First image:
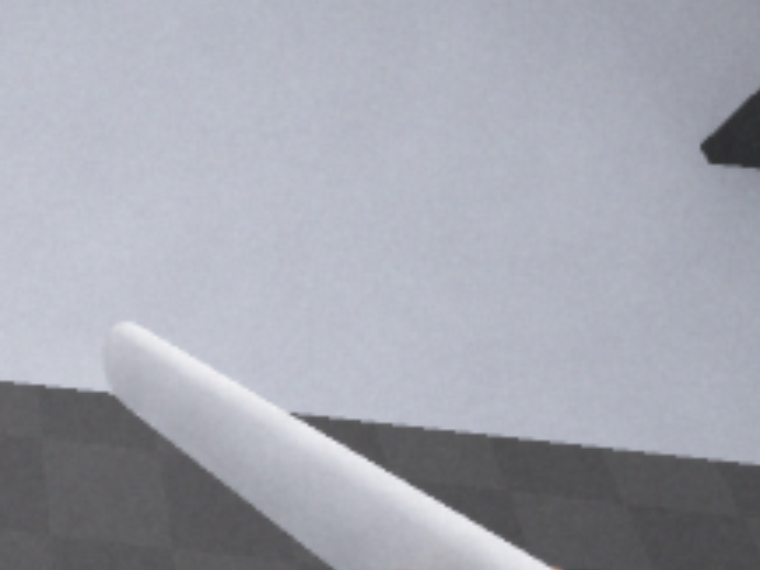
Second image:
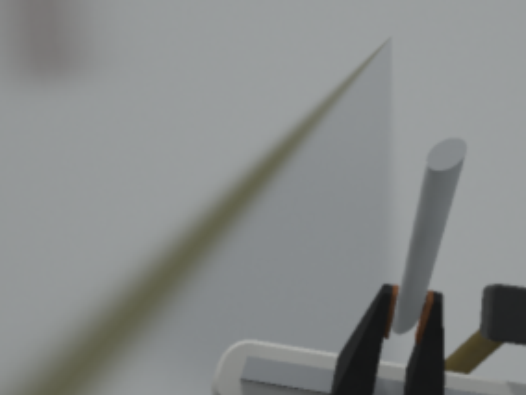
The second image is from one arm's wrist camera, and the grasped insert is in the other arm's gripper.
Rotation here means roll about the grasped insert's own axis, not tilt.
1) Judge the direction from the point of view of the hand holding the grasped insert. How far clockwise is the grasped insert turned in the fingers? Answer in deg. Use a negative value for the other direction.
-32

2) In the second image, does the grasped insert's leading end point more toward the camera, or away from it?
Toward

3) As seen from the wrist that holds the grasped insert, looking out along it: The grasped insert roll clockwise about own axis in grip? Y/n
No
